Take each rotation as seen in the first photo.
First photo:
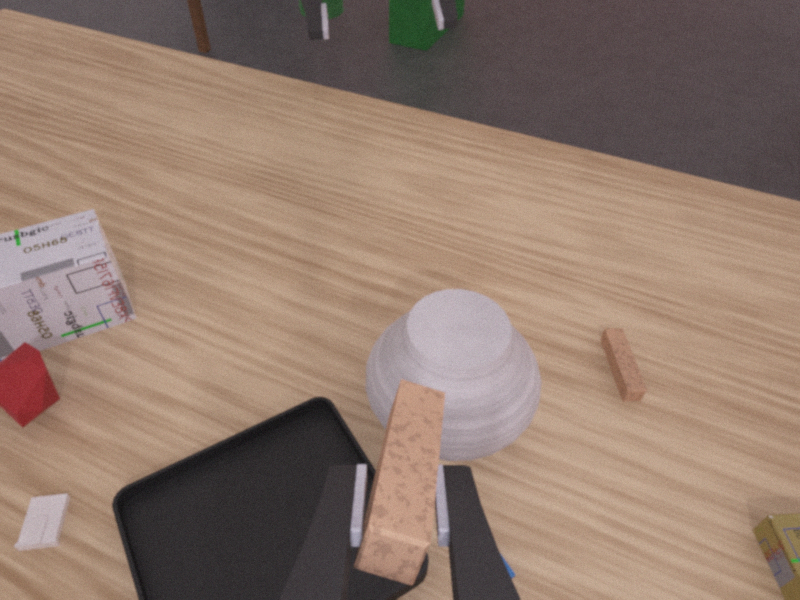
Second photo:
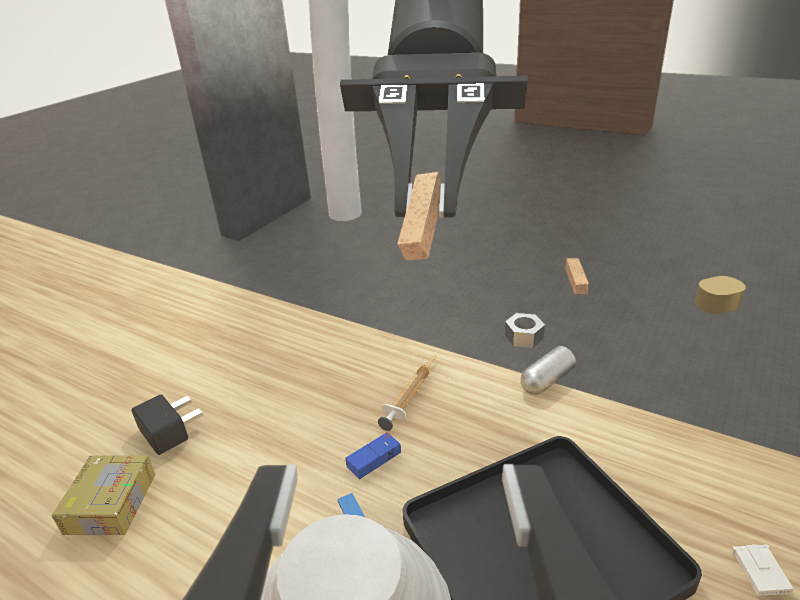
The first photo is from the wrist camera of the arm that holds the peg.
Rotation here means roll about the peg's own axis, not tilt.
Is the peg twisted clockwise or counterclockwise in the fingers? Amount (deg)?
Clockwise, 16°

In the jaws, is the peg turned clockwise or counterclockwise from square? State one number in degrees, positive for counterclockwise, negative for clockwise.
-16
